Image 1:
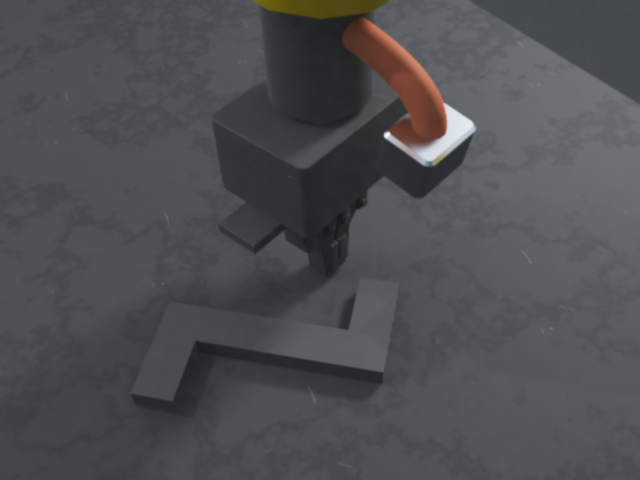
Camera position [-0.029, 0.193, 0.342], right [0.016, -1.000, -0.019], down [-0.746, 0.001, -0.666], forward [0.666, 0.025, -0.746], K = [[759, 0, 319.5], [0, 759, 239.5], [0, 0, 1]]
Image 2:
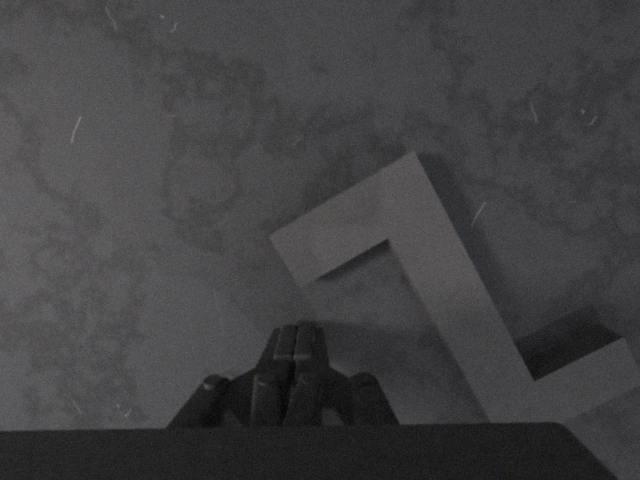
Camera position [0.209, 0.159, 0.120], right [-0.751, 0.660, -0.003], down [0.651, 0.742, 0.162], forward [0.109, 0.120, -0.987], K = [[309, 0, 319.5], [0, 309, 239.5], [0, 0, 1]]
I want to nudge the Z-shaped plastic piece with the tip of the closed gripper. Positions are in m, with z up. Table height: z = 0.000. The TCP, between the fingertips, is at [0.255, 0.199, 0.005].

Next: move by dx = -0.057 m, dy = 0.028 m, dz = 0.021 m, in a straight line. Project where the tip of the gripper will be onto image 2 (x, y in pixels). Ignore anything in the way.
[482, 328]

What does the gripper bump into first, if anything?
Nothing
